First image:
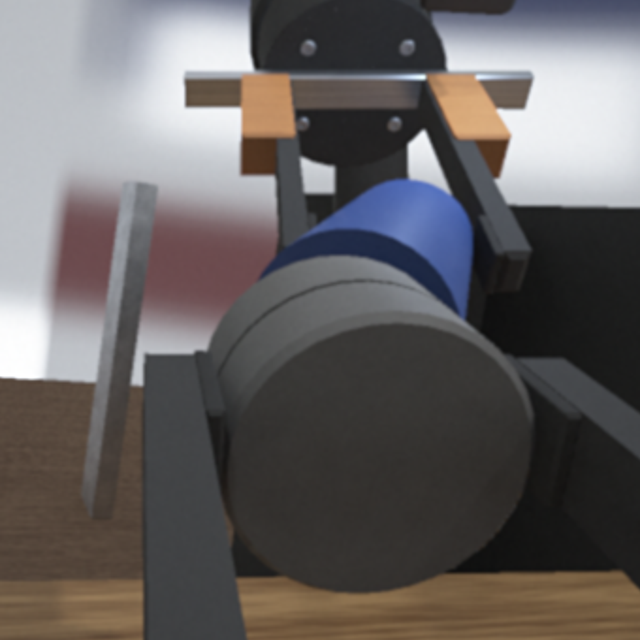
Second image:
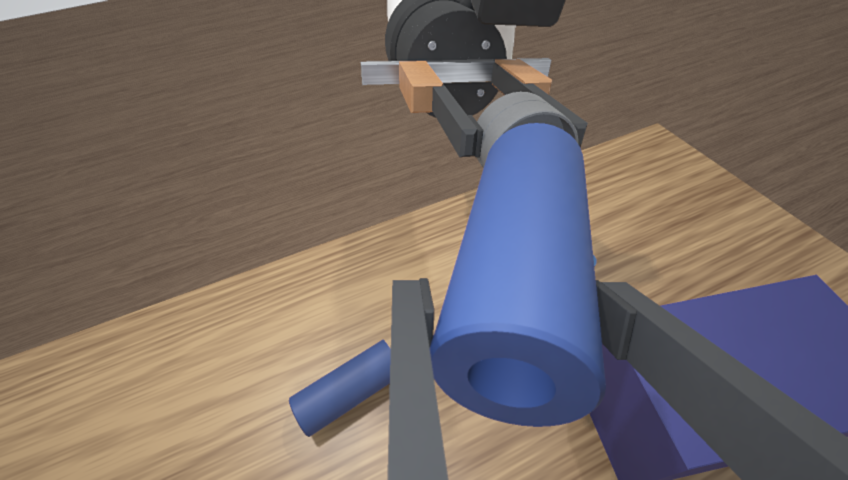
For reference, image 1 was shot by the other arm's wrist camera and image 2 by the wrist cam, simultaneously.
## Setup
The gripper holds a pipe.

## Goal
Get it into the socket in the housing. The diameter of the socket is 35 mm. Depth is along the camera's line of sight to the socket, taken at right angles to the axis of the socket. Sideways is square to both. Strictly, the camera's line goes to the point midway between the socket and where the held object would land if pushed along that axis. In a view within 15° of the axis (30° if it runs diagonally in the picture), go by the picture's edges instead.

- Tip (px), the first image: [348, 333]
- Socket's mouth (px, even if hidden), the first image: [328, 377]
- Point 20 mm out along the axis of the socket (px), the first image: [299, 328]
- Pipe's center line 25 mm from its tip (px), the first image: [370, 297]
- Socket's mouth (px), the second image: [533, 157]
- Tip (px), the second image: [533, 168]
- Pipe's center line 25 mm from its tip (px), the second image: [528, 207]
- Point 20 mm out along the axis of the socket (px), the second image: [556, 182]
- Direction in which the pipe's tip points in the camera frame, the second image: [0.26, -0.62, 0.74]
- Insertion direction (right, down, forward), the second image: [-0.18, -0.61, 0.77]
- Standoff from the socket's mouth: 12.7 mm
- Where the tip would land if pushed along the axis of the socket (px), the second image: [519, 153]
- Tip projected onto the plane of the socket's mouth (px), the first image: [372, 365]
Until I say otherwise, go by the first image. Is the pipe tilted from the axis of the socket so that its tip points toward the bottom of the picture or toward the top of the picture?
Up
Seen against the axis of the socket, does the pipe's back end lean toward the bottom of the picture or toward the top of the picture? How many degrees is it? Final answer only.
4° down
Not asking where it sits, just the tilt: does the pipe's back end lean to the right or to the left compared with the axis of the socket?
Right
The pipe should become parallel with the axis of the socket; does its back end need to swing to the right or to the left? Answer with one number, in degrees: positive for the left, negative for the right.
+26
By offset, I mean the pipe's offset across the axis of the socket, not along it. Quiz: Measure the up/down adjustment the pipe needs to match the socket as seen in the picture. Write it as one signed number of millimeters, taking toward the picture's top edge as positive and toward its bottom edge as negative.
-1.9 mm
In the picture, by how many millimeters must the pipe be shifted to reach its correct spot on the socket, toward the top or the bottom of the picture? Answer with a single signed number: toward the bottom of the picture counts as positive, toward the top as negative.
+1.9 mm
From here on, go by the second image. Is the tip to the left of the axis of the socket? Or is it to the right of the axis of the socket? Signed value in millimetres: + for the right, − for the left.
-2.9
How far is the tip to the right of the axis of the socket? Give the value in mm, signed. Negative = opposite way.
-2.9
